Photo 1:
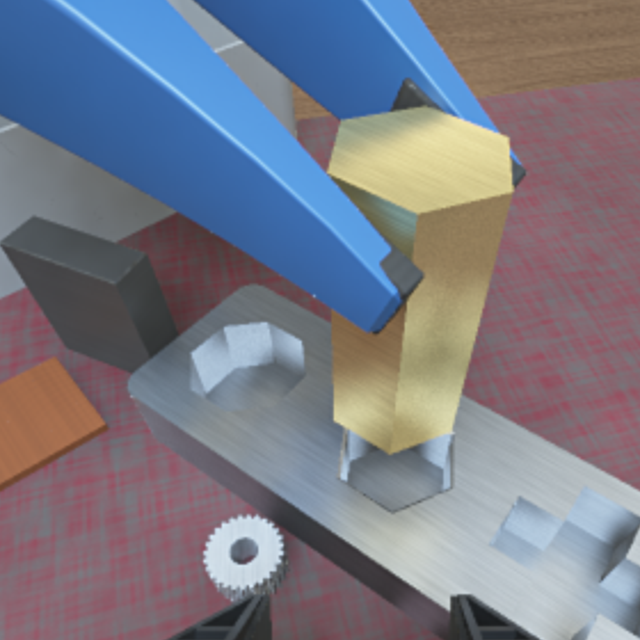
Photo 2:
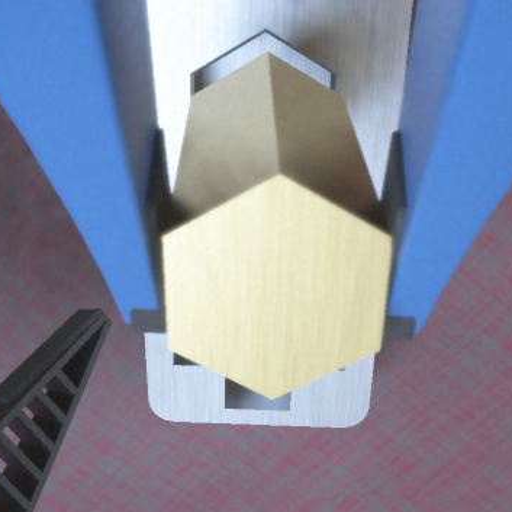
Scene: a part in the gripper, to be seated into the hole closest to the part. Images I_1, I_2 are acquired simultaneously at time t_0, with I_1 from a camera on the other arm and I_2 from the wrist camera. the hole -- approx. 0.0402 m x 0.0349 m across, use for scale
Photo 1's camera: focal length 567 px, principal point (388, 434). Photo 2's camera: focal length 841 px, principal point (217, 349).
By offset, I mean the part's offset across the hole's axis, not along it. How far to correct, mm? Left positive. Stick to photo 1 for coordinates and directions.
-2.1 mm
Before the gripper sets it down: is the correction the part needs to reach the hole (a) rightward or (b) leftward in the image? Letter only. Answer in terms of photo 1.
a
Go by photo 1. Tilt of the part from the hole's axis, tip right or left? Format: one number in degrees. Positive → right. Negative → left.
-1
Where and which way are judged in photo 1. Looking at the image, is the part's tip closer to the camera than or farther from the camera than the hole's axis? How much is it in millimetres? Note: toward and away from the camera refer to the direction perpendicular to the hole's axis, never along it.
farther, 2.3 mm
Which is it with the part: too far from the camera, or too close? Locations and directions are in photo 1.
Too far from the camera, 2.3 mm.
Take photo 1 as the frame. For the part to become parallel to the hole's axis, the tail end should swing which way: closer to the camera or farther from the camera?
closer
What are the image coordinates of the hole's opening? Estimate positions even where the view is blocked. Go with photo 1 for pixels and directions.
(397, 454)
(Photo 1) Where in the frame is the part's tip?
(395, 399)
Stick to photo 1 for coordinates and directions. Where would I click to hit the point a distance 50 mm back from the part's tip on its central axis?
(411, 255)
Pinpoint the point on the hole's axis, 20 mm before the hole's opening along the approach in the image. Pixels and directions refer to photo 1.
(400, 419)
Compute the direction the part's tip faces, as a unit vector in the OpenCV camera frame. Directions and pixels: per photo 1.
[-0.06, 0.58, 0.81]
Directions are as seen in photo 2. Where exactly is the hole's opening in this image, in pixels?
(263, 117)
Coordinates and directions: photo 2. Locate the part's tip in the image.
(265, 139)
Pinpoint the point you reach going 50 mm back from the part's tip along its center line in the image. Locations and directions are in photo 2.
(271, 233)
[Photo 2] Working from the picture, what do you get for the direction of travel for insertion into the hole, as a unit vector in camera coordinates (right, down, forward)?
[0.07, -0.53, 0.85]
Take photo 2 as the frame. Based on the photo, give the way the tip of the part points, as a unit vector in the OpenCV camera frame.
[0.03, -0.53, 0.85]
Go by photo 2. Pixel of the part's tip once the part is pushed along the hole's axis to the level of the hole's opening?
(267, 105)
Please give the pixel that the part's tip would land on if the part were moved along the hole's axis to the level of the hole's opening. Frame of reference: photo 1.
(391, 448)
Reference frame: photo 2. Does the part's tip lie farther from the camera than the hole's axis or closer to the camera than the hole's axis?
closer
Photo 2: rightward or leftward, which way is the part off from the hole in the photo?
rightward
